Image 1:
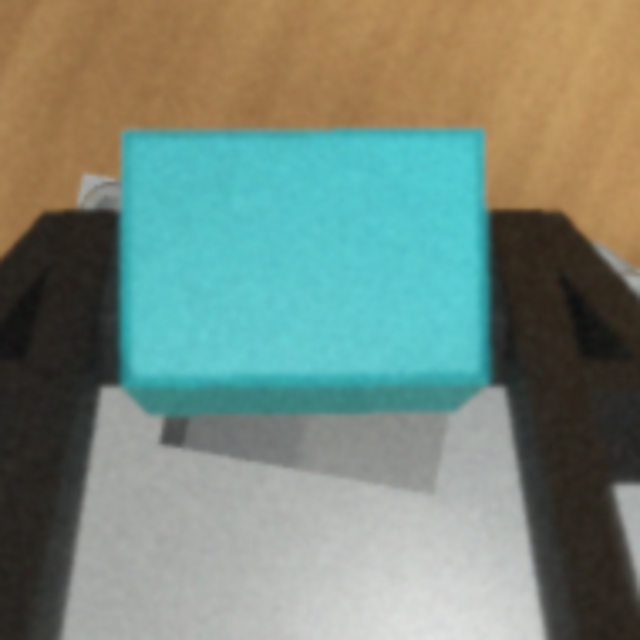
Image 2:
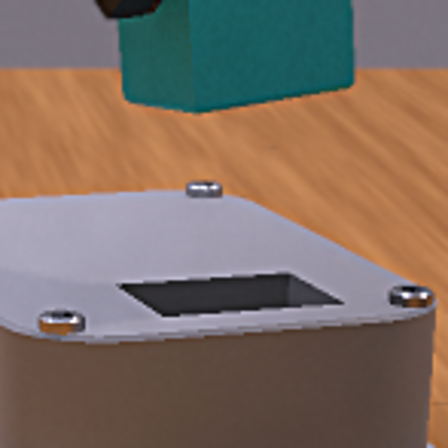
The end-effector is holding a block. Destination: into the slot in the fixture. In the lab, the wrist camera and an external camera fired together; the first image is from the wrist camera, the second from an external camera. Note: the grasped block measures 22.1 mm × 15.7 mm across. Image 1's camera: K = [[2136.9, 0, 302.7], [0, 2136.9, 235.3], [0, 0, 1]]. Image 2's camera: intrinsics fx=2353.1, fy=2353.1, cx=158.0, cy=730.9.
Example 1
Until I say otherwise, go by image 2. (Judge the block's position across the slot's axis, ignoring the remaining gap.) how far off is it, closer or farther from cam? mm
closer, 1 mm
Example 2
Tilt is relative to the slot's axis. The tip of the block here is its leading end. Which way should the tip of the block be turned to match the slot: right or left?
Left
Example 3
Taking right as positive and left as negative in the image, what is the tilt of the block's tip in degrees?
5°
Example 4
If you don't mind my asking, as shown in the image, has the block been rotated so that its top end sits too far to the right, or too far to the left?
Its top end sits 5° too far to the left.
